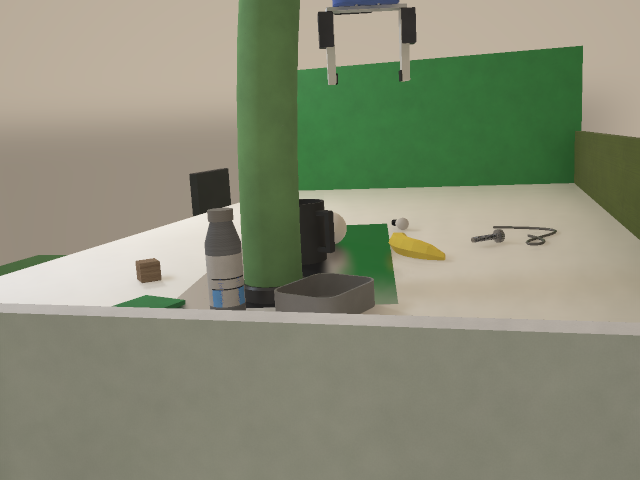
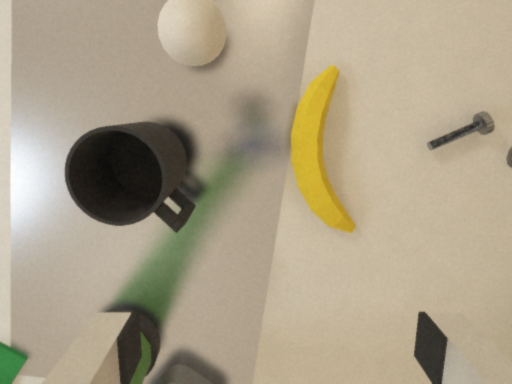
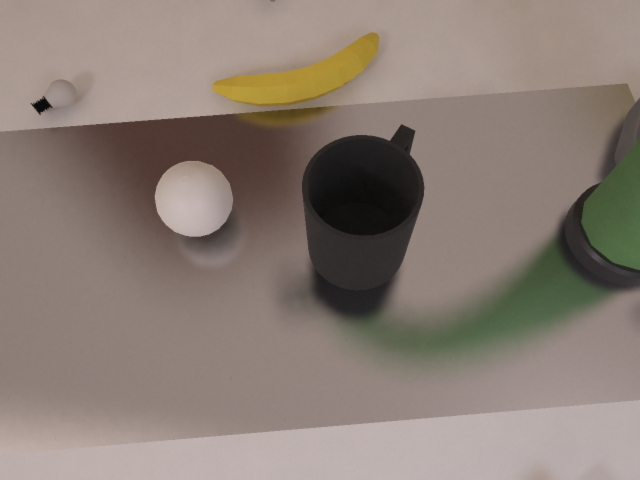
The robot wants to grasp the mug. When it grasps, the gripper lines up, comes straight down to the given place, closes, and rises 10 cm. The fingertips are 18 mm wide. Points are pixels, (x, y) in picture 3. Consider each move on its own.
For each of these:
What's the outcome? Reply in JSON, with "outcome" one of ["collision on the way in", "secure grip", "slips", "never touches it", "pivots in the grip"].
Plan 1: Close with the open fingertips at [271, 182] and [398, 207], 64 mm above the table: {"outcome": "collision on the way in"}
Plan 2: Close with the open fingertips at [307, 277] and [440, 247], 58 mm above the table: {"outcome": "slips"}
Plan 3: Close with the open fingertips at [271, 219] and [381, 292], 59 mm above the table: {"outcome": "slips"}
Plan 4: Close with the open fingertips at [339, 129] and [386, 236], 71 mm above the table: {"outcome": "collision on the way in"}
